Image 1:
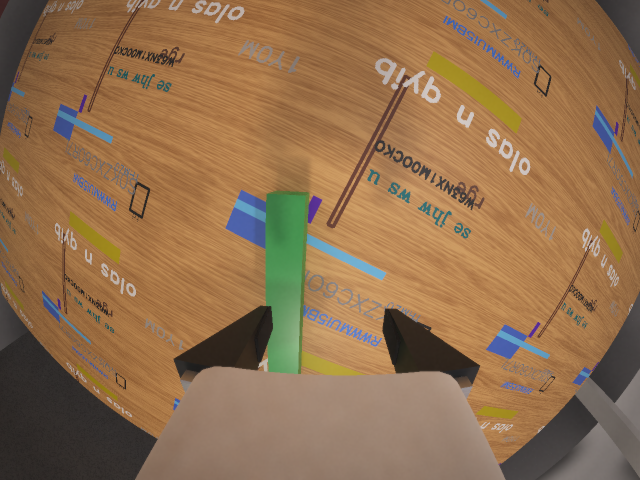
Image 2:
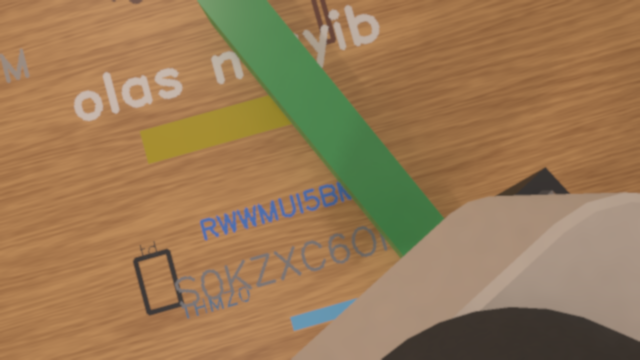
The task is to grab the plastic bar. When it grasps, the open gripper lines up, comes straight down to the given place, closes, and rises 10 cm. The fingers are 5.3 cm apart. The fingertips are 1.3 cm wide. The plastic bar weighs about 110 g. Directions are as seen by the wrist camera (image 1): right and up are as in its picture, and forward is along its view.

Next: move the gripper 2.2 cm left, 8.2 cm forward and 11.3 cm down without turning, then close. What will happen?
It's held firmly, and lifts cleanly.

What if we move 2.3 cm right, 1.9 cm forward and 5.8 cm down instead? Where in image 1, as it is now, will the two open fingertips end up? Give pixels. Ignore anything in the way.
(319, 395) and (404, 393)

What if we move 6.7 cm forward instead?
(288, 290) and (361, 292)

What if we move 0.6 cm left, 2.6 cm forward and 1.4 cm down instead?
(270, 326) and (361, 329)

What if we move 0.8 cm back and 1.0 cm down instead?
(270, 342) and (386, 344)

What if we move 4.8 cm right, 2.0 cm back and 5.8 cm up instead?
(382, 187) and (493, 195)

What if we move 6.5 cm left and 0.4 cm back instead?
(153, 309) and (244, 321)

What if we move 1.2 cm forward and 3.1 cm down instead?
(279, 363) and (375, 365)
